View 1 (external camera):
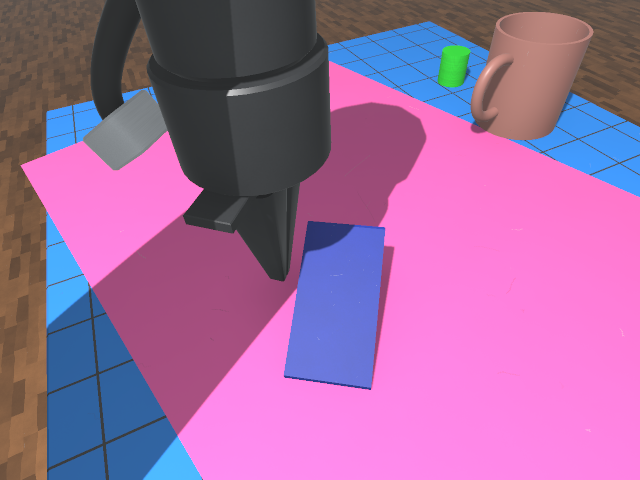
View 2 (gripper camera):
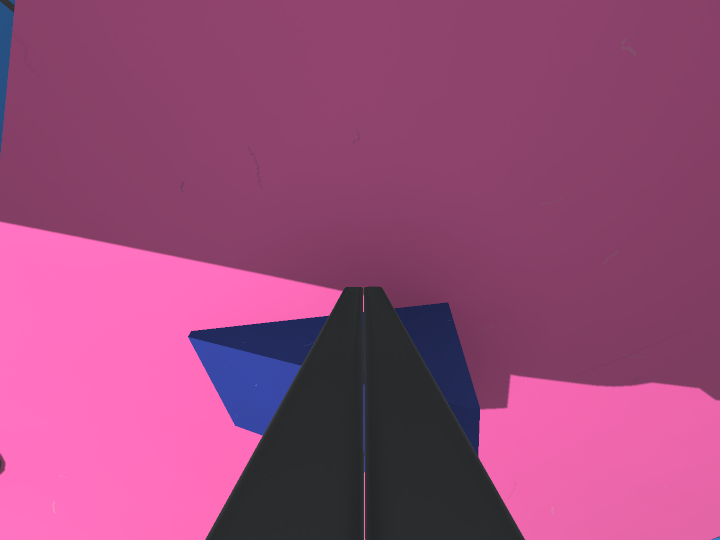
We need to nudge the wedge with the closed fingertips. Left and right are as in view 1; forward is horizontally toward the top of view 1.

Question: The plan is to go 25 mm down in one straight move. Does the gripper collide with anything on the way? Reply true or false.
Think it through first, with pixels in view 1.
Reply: Path of the gripper's tip: (279, 275) to (283, 296)
Height above the table: 14 mm to -10 mm
After 14 mm, a finger hits the table at (277, 284).
Answer: true
